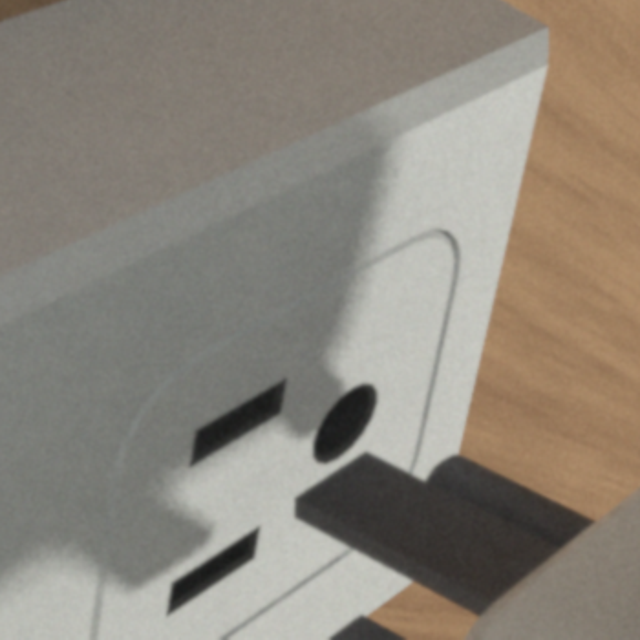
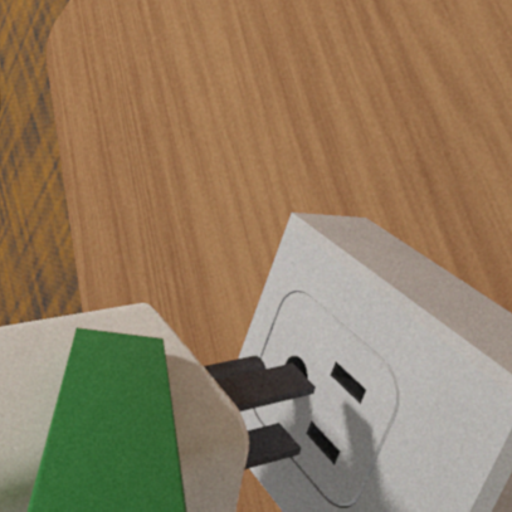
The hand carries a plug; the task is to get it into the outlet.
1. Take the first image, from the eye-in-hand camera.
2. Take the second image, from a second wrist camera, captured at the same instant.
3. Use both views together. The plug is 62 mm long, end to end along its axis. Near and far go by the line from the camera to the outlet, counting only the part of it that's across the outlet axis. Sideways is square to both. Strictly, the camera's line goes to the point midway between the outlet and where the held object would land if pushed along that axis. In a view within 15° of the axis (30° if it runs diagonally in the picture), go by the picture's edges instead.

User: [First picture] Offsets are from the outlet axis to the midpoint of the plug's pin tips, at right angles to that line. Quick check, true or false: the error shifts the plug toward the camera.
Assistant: False
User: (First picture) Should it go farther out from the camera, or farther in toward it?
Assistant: Farther in toward the camera, 1 mm.
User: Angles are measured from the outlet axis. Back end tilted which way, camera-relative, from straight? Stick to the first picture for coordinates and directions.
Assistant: Toward the camera.
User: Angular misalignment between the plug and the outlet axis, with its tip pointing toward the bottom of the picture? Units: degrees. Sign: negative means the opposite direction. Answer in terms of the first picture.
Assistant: +7
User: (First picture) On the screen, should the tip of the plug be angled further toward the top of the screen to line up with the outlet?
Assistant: Yes
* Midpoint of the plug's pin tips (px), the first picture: (380, 526)
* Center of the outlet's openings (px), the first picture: (283, 462)
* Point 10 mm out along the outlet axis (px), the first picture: (394, 543)
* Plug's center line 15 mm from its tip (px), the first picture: (561, 621)
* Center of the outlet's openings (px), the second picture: (316, 393)
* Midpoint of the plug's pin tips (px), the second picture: (279, 388)
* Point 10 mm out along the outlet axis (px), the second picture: (272, 396)
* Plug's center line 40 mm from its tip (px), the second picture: (67, 438)
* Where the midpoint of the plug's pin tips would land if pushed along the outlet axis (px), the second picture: (313, 386)
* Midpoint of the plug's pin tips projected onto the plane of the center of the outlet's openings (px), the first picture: (293, 462)
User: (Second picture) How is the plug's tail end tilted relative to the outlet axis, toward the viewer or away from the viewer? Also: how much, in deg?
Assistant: Away, 7°
